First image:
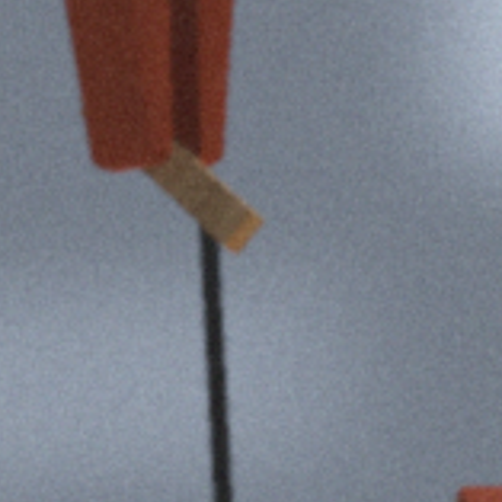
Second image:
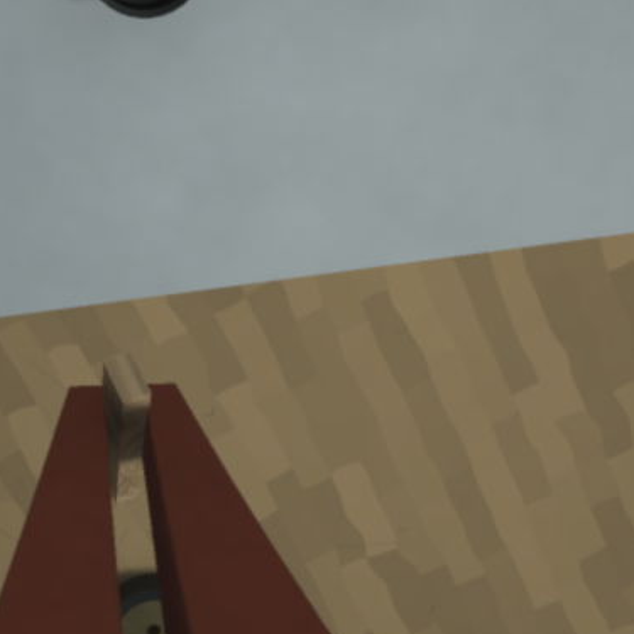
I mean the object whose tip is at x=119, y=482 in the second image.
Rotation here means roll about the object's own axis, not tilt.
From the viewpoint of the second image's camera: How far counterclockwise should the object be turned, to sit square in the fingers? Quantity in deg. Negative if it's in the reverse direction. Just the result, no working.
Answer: -22.1
